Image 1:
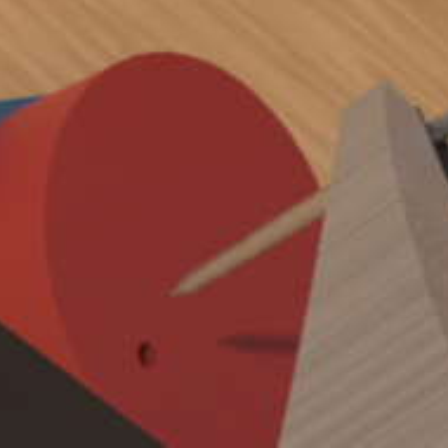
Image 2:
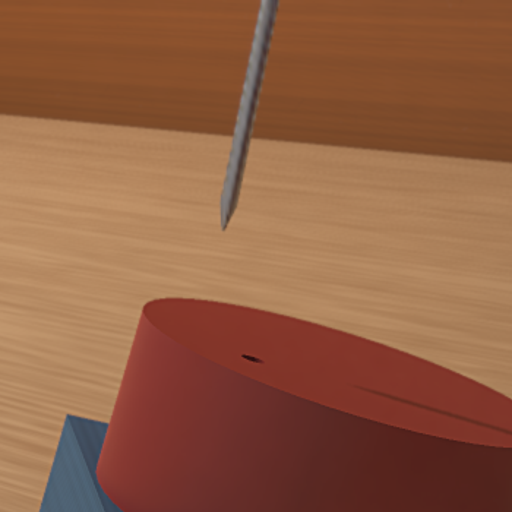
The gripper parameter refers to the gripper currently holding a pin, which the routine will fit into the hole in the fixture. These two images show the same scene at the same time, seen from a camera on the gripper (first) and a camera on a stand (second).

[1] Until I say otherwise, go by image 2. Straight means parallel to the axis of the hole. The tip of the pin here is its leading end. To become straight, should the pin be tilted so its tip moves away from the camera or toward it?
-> It should be tilted so its tip moves away from the camera.
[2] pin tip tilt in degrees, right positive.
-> 5
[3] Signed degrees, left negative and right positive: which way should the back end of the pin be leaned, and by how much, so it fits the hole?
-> +5°
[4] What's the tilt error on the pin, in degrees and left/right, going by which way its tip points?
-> 5° right
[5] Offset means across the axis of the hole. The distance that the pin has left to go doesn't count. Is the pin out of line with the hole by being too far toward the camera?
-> No
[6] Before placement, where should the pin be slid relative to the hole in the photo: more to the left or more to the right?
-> It should be slid more to the right.
